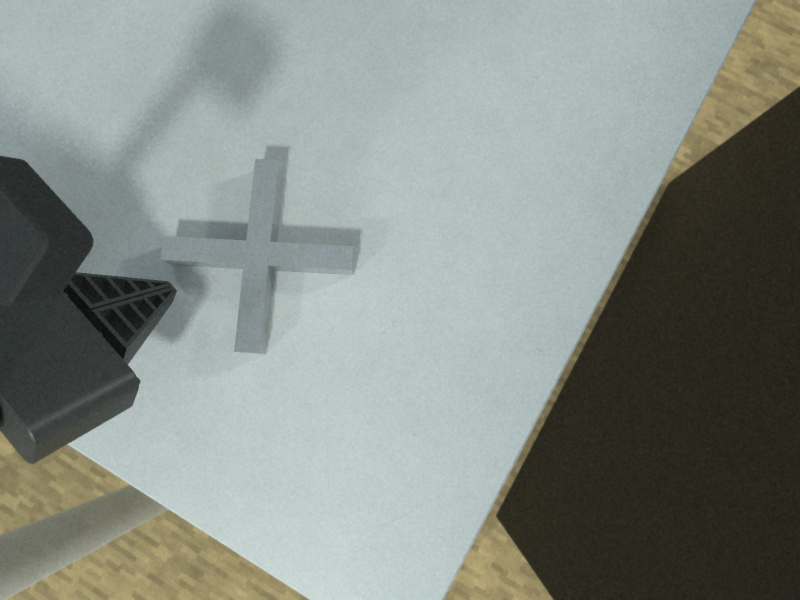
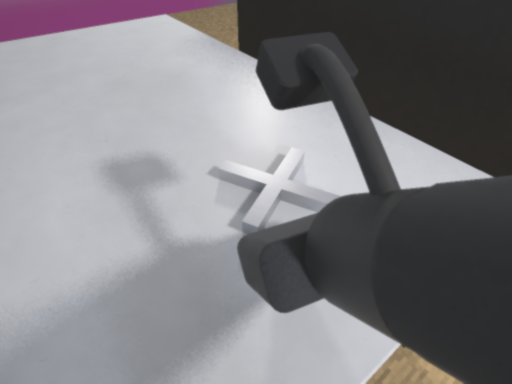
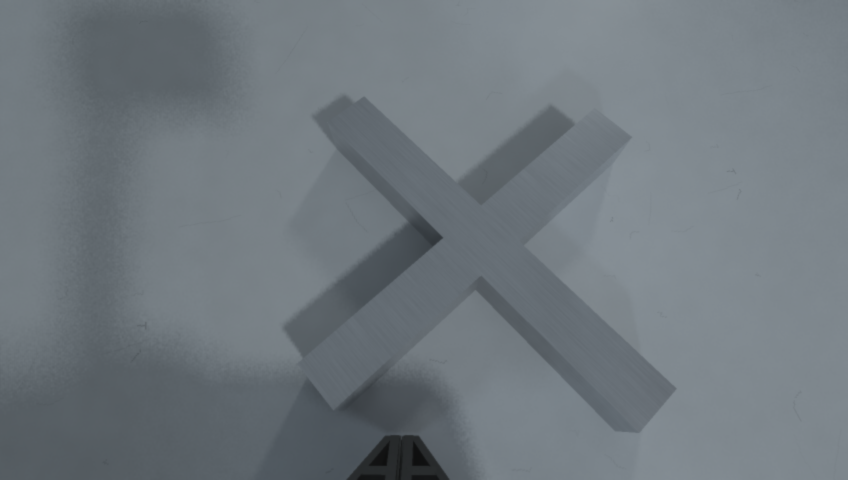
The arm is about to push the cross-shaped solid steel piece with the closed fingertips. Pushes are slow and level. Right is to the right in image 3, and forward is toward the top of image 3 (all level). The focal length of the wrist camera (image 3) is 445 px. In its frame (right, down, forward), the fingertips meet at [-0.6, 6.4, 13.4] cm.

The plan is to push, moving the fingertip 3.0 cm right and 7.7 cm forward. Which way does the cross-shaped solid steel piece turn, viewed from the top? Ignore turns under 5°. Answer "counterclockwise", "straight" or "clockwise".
straight

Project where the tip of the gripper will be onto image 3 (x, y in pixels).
[487, 219]

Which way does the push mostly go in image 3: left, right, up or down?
up

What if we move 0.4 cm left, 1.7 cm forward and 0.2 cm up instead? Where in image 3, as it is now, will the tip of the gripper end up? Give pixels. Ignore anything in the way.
[390, 391]

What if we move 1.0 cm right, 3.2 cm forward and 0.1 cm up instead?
[434, 345]

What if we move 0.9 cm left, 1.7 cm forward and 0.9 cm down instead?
[377, 394]
